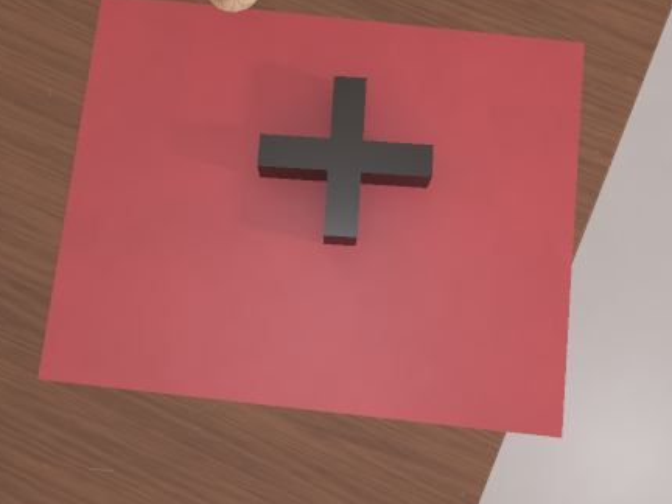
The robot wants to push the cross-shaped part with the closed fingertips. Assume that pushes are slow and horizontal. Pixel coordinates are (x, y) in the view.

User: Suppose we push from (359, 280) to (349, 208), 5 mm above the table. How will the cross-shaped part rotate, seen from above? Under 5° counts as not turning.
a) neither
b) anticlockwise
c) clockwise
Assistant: a

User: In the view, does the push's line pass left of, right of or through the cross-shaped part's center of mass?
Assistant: Through it

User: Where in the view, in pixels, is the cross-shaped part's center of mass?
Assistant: (344, 161)

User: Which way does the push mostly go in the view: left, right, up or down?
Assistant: up
